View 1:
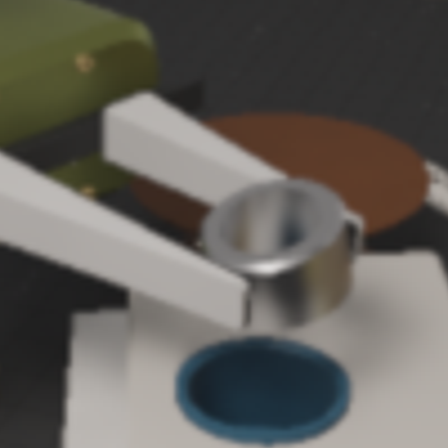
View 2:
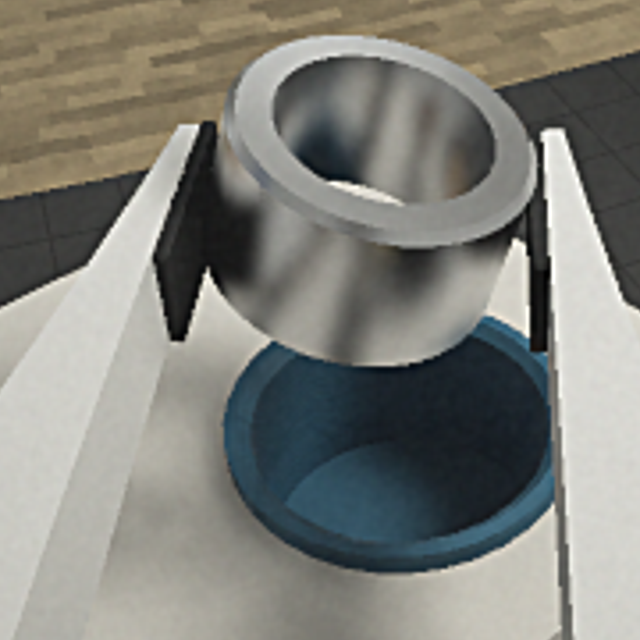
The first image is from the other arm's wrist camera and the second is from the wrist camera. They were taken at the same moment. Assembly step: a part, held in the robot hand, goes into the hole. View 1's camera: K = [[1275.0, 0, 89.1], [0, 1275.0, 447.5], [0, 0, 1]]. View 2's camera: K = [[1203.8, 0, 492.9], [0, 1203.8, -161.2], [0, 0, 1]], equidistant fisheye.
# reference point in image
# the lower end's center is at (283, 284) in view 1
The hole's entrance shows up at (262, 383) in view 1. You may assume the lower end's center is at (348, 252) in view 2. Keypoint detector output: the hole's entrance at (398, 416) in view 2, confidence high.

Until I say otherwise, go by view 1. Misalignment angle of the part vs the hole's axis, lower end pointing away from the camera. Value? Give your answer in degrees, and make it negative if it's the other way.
11
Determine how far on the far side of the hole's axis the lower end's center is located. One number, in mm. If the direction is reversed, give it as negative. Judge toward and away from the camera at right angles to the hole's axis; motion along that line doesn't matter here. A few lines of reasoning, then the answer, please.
View 1: lower end at (283, 284), hole at (262, 383)
View 2: lower end at (348, 252), hole at (398, 416)
Let g be the gap along the axis, d the offset away from view 1's camera, and s the offset to the right in view 1
s ≈ 3.8 mm
In view 1 it looks 24.4 mm out along the axis: 0.83 g + 0.56 d = 24.4
In view 2 it looks 19.4 mm out along the axis: 0.66 g - 0.41 d + 0.63 s = 19.4
Solving: g = 27.5 mm, d = 2.8 mm
Final answer: 2.8
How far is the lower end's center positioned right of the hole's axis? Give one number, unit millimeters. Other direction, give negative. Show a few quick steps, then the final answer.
Lower end at (283, 284), hole at (262, 383)
Gap along the axis ≈ 27.6 mm
Pushed straight in, it lands at (277, 377)
Its miss has a component of 14.7 px right
Scale that way ≈ 3.91 px/mm
Offset = 14.7 / 3.91 = 3.8 mm
Final answer: 3.8
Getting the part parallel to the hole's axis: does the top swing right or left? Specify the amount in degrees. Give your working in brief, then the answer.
Lower end at (283, 284)
10 mm back along its center line: (277, 252)
If it were straight, that would be at (285, 247)
The difference has a component of 8.5 px left
At about 4.2 px/mm, that's 8.5 / 4.2 = 2.0 mm
Its top leans asin(2.0 / 10) = 12° that way, so its lower end points right
Final answer: right, 12°
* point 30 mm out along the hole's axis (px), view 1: (268, 280)
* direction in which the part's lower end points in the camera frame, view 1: [0.26, 0.67, 0.69]
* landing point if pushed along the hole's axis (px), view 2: (364, 409)
